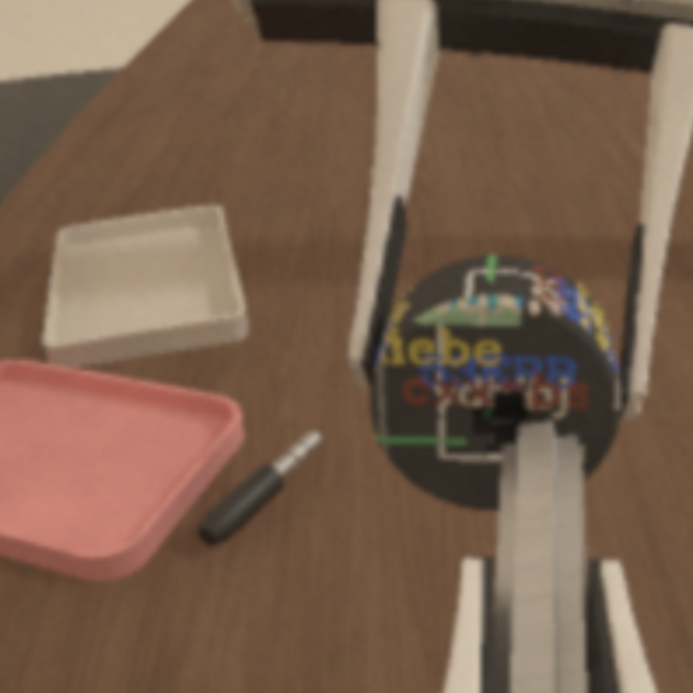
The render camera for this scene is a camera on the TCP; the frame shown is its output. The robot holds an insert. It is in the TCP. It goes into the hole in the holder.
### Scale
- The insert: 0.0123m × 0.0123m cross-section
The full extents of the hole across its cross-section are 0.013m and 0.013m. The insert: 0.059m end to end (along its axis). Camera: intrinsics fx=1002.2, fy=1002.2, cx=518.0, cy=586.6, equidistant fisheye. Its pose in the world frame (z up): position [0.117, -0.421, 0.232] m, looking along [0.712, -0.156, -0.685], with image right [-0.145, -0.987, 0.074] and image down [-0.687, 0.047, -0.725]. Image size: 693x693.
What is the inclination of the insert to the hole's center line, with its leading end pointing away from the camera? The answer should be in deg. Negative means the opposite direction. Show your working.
If it were straight, the insert would be seen about 33° from end-on
It's seen about 37° from end-on
Its rear end leans 37 - 33 = 4° farther from the camera, so its leading end points closer to the camera
Final answer: -4
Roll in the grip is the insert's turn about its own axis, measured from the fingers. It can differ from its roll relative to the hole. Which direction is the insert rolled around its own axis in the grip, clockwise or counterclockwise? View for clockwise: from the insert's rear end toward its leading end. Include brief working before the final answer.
Across its leading end, its midline runs from [510, 455] to [574, 446]
Square in the fingers, that would run from [509, 449] to [574, 452]
So it's rolled about 13° counterclockwise
Final answer: Counterclockwise
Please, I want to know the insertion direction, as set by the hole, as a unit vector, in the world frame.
[0.99, -0.15, -0.04]
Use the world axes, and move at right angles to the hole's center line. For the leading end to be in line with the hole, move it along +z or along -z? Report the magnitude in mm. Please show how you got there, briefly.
Move right ≈ -5.9 mm, along [-0.15, -0.99, 0.08]
Move farther from the camera ≈ 2.3 mm, along [-0.05, -0.07, -1.00]
z: -5.9 × 0.08 + 2.3 × -1.0 = -2.8 mm
Final answer: 2.8 mm -z
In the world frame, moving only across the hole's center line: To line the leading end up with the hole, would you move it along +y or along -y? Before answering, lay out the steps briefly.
Move right ≈ -5.9 mm, along [-0.15, -0.99, 0.08]
Move farther from the camera ≈ 2.3 mm, along [-0.05, -0.07, -1.00]
y: -5.9 × -0.99 + 2.3 × -0.07 = 5.7 mm
Final answer: +y
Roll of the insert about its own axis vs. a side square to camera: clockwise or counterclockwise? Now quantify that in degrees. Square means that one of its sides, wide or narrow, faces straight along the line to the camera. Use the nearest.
11° counterclockwise
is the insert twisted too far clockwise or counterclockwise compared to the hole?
counterclockwise
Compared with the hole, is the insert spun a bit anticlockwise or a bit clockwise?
anticlockwise
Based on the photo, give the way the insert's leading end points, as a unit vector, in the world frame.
[0.99, -0.16, 0.02]
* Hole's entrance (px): [508, 424]
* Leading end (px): [542, 450]
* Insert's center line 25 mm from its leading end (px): [542, 551]
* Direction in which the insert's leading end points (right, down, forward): [0.02, -0.70, 0.71]
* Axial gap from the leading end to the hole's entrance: 12.1 mm
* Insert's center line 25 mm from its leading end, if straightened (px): [544, 544]
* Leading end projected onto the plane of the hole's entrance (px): [541, 413]
